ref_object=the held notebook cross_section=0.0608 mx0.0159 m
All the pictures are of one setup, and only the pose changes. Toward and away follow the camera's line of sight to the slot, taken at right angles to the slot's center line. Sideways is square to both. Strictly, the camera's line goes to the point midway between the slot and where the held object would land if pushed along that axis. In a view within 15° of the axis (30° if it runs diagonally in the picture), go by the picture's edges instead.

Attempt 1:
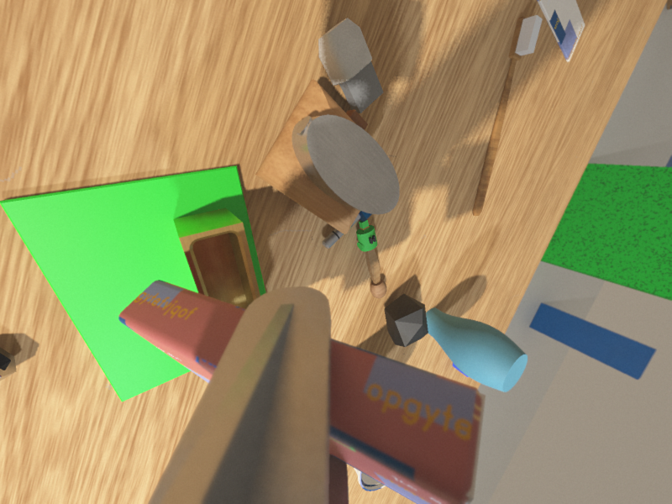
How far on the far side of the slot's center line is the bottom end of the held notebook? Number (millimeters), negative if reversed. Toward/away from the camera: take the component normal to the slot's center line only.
+4
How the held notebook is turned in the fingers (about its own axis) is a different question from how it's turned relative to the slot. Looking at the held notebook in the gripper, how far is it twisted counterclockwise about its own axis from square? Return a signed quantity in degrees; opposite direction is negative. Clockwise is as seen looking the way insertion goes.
+20.4
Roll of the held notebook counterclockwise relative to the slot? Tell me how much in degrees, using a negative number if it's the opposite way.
+20.4
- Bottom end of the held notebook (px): (193, 342)
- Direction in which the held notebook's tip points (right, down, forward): [-0.87, -0.15, 0.47]

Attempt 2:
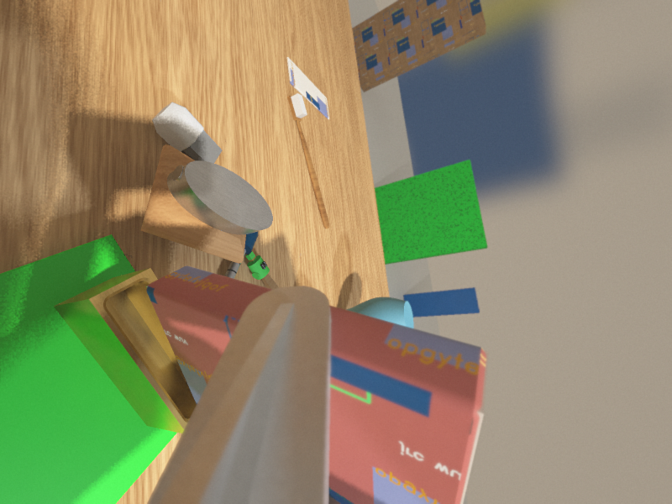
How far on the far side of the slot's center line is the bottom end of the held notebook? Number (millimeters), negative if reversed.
-3
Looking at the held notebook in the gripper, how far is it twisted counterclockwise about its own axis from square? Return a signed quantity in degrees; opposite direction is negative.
0.0
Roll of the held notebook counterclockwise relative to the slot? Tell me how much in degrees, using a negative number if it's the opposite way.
-0.8
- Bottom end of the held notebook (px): (193, 342)
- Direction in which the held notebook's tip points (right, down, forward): [-0.87, -0.15, 0.47]

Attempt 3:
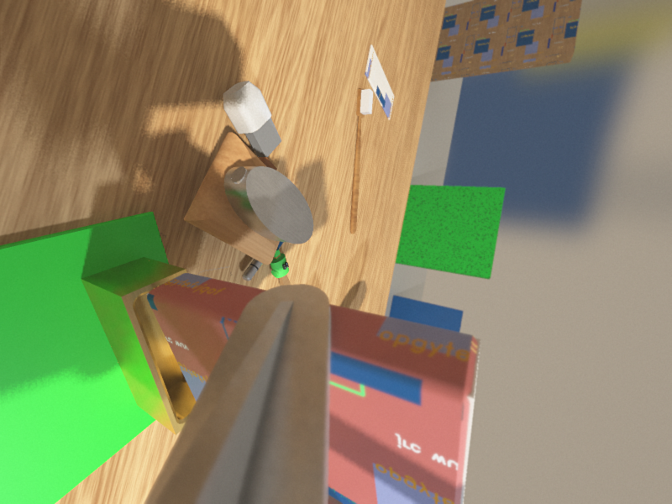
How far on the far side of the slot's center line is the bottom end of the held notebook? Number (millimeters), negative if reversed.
-6
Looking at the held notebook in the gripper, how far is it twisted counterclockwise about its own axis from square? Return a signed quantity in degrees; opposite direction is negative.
0.0
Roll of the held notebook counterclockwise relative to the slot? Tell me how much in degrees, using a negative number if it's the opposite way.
+3.7
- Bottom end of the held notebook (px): (195, 349)
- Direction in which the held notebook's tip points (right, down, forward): [-0.87, -0.09, 0.49]

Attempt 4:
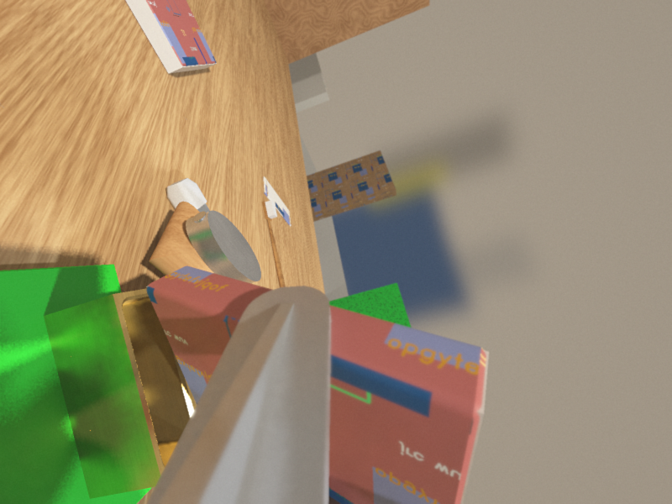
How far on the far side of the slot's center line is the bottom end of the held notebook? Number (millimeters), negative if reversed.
-2
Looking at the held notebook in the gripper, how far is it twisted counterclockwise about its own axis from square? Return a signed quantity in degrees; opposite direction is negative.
0.0
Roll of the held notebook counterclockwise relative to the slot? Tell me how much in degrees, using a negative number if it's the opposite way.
+22.5
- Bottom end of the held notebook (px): (193, 342)
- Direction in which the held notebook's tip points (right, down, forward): [-0.87, -0.15, 0.47]

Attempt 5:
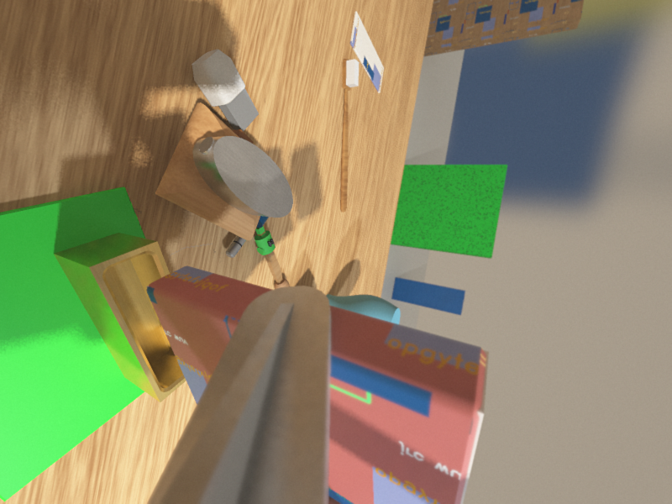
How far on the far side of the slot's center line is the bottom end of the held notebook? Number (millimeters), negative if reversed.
0
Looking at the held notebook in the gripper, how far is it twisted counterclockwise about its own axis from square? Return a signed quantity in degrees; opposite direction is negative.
0.0
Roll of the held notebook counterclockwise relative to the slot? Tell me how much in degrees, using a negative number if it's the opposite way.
0.0
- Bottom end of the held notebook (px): (193, 342)
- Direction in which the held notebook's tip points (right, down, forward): [-0.87, -0.15, 0.47]

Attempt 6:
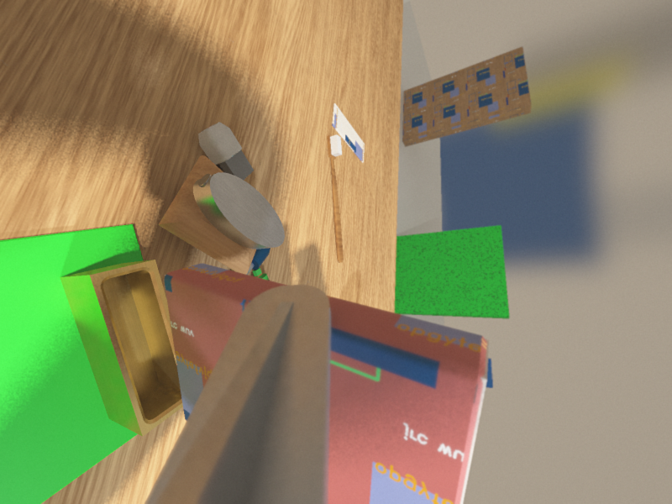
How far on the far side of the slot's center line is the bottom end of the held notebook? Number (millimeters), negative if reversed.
+2
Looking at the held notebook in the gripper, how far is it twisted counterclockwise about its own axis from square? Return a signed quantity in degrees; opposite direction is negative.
-11.8
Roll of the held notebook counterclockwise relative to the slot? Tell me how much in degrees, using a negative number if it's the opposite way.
-0.3
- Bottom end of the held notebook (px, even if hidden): (193, 342)
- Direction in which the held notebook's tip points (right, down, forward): [-0.87, -0.15, 0.47]

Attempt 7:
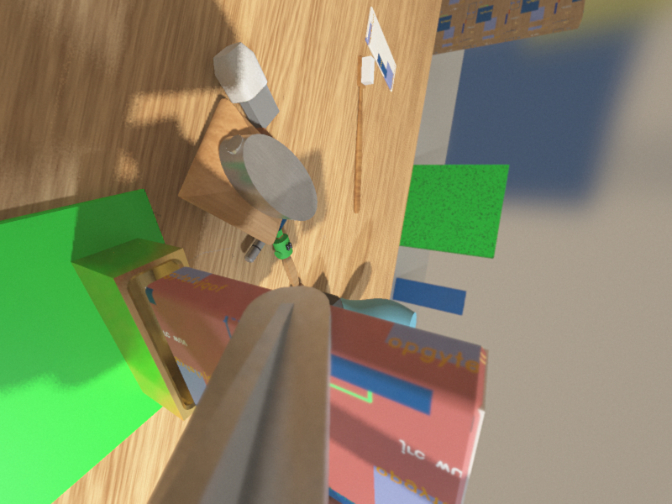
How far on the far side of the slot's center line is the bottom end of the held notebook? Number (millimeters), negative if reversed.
0
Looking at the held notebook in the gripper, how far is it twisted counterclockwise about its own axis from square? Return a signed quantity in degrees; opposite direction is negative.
0.0
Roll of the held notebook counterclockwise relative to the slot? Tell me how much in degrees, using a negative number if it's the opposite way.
0.0
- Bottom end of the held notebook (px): (192, 343)
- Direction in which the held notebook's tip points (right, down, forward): [-0.87, -0.14, 0.46]

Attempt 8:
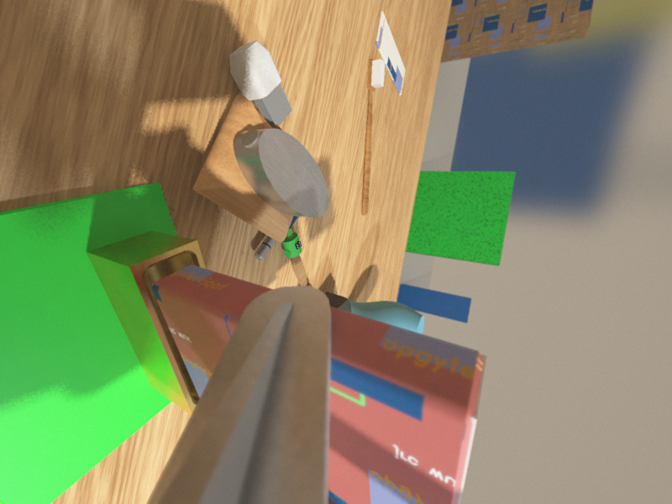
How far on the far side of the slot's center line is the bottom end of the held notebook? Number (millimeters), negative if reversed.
+2
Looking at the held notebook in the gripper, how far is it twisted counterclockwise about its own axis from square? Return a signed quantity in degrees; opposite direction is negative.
0.0
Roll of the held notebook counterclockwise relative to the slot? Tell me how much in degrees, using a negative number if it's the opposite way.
+1.3
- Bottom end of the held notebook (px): (198, 340)
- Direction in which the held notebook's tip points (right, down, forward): [-0.85, -0.15, 0.51]
